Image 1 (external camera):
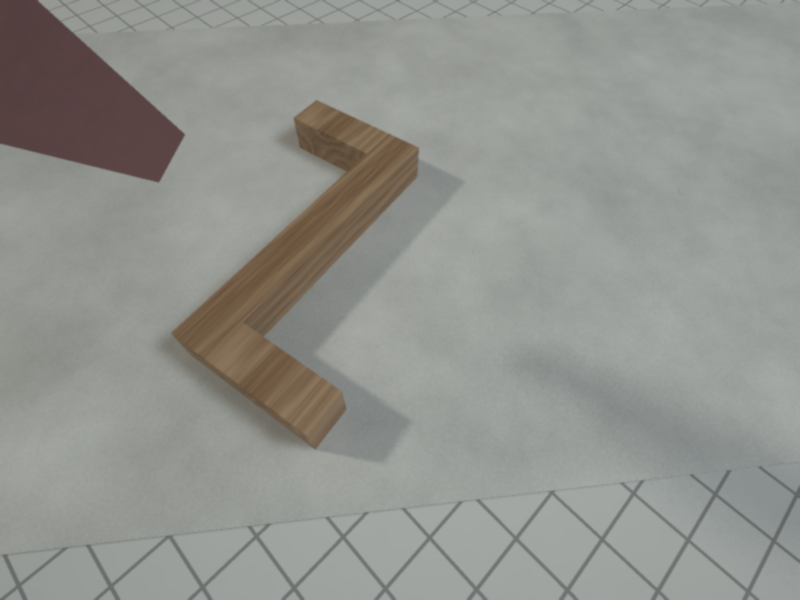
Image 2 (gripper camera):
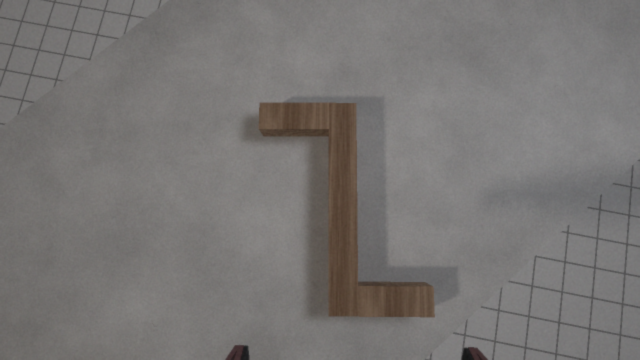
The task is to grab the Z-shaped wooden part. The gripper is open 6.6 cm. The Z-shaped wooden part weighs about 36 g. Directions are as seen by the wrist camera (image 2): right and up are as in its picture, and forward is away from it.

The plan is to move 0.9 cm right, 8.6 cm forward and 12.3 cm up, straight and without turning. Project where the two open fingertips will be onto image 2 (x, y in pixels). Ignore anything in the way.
(296, 58) and (413, 58)

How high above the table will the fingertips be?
3.6 cm

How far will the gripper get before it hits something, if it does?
All the way

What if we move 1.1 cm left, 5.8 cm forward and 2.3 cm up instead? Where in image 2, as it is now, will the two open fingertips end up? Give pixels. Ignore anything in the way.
(251, 245) and (388, 245)

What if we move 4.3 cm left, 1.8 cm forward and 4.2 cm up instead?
(140, 214) and (321, 215)
